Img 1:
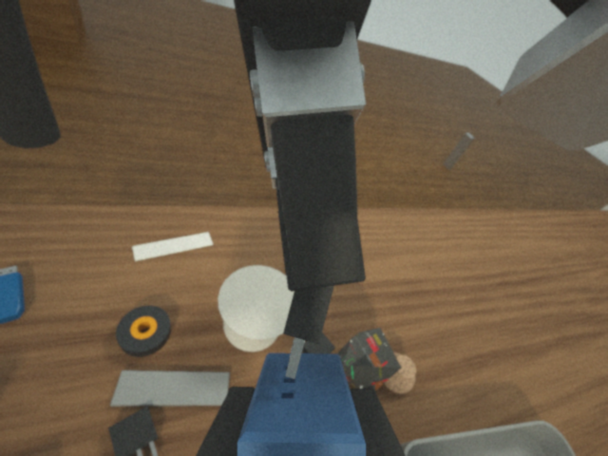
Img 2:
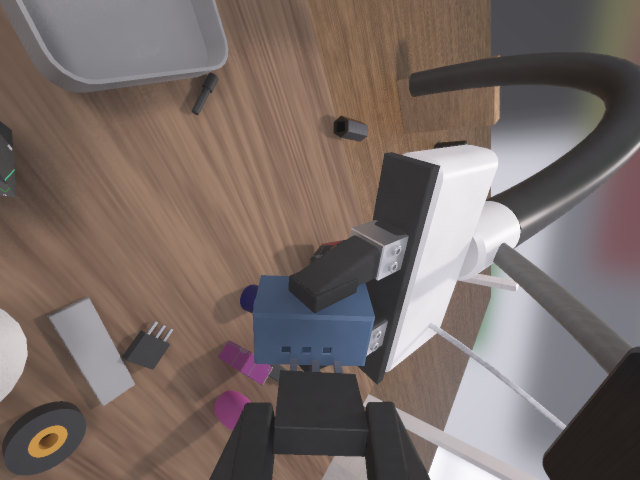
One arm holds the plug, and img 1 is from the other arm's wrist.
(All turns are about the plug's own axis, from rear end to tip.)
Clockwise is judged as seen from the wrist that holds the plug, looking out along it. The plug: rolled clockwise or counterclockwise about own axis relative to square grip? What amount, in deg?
Clockwise, 6°
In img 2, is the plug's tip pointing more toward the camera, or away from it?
Away
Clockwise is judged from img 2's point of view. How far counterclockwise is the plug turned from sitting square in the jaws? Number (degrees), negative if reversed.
-6
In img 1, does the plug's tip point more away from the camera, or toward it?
Away
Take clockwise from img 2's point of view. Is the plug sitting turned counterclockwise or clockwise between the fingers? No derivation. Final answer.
Clockwise
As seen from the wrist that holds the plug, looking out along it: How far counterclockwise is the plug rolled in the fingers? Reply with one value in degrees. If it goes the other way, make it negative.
-6
